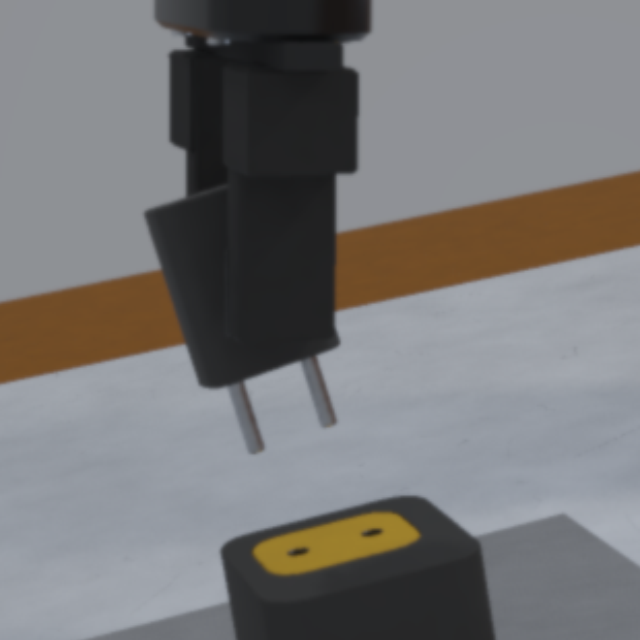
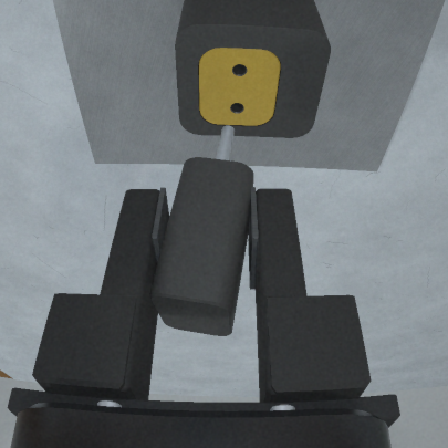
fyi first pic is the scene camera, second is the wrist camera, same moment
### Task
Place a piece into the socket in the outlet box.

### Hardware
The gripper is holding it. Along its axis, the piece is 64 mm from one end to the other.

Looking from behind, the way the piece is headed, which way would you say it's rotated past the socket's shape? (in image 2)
Counterclockwise.

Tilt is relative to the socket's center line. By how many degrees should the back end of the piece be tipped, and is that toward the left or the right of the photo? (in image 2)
9°, toward the right.

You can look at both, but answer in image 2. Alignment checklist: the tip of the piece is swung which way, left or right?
right

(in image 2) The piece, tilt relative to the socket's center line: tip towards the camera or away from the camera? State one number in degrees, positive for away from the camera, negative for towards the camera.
-6

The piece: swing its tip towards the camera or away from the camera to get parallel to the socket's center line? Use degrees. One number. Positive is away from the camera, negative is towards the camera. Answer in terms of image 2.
6

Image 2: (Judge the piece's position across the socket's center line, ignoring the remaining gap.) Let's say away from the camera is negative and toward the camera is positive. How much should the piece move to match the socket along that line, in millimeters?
+4.9 mm

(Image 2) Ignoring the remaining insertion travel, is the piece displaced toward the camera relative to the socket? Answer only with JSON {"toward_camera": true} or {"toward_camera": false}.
{"toward_camera": false}
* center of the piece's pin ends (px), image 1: (293, 438)
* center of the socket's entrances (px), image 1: (335, 542)
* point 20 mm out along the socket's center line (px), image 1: (322, 465)
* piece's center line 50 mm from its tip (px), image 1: (231, 243)
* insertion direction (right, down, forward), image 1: [0.14, 0.97, 0.21]
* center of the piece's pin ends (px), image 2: (229, 146)
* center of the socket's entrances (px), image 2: (238, 89)
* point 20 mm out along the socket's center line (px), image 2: (239, 123)
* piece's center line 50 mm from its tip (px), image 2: (202, 275)
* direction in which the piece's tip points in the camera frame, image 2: [0.16, -0.87, 0.46]
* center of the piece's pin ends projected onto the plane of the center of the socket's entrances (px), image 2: (229, 99)
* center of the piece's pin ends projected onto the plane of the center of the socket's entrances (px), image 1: (312, 543)

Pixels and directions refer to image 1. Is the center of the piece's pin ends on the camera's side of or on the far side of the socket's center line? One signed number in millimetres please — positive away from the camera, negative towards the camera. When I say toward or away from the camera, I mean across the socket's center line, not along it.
2.2

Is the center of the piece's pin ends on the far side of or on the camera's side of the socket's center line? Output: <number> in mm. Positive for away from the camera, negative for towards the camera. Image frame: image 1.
2.2

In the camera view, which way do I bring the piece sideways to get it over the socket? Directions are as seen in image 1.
To the right

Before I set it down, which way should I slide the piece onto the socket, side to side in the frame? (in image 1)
Right
